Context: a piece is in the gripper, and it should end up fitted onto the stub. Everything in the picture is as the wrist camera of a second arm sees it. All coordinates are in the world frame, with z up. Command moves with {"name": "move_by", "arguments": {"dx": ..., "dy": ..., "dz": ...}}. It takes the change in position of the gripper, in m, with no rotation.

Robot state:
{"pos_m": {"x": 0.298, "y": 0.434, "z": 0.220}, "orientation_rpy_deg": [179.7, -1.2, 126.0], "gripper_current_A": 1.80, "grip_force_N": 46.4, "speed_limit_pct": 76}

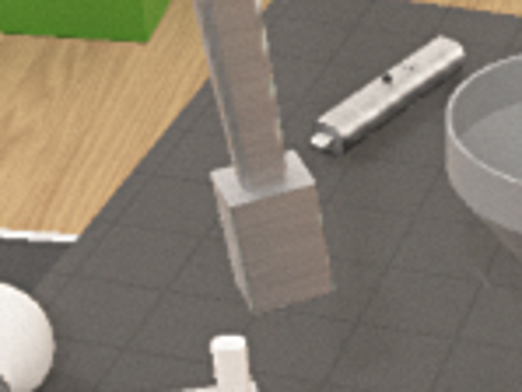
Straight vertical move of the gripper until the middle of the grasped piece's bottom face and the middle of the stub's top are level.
{"name": "move_by", "arguments": {"dx": 0.000, "dy": 0.000, "dz": -0.008}}
